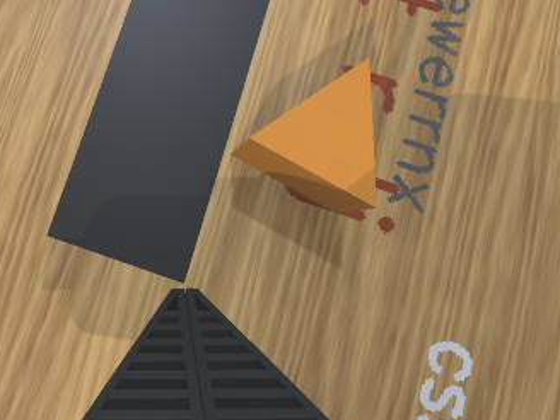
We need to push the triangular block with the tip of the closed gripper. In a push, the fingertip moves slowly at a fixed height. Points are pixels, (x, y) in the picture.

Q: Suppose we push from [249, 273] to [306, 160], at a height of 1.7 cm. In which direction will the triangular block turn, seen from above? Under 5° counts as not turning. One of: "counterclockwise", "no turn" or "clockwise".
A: no turn
